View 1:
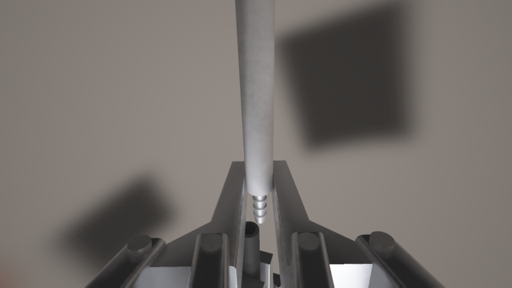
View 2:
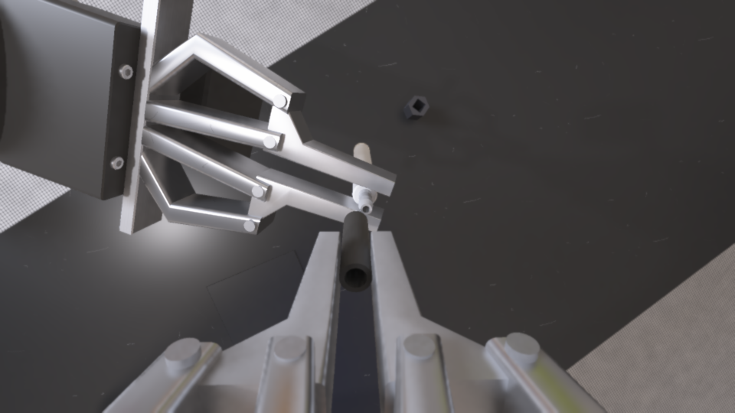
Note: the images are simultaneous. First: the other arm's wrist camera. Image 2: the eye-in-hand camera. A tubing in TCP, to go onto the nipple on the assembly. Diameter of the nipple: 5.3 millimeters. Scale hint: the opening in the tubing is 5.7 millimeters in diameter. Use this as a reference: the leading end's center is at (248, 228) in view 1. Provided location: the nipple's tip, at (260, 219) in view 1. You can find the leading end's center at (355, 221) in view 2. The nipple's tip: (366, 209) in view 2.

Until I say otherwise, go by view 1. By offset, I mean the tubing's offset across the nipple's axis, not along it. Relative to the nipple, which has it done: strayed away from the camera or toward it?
toward
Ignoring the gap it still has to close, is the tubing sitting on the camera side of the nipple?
Yes
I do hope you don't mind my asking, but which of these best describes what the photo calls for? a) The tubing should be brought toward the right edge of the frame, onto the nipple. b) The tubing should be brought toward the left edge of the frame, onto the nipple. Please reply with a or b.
a
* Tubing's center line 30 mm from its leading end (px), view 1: (251, 274)
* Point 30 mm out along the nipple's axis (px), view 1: (261, 265)
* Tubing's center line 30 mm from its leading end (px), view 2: (355, 264)
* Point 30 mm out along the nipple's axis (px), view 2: (369, 247)
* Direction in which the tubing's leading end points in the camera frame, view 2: [-0.03, -0.34, 0.94]
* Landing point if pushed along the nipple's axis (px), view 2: (355, 219)
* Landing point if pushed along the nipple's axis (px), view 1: (248, 224)
